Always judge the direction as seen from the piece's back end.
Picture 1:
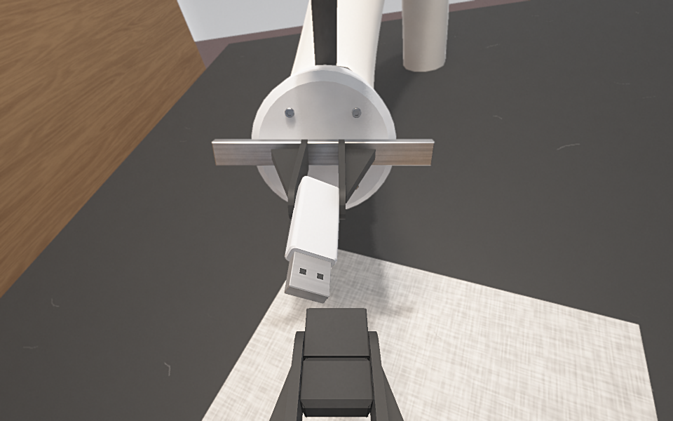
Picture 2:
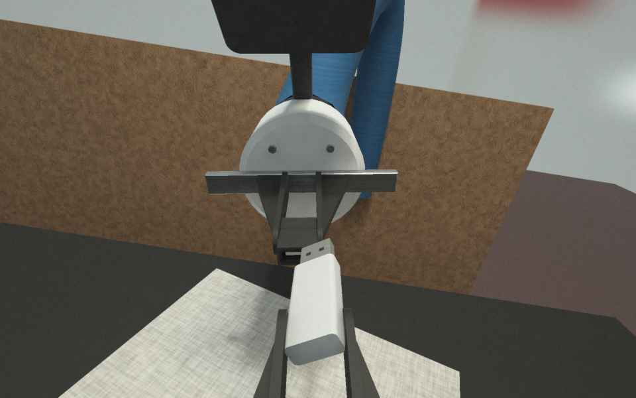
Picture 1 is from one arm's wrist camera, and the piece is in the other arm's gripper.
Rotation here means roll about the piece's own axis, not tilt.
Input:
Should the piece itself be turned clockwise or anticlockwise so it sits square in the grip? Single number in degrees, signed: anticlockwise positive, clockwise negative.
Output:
-24.6
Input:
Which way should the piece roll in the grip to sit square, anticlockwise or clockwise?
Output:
clockwise
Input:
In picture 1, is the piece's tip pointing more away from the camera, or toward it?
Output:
toward
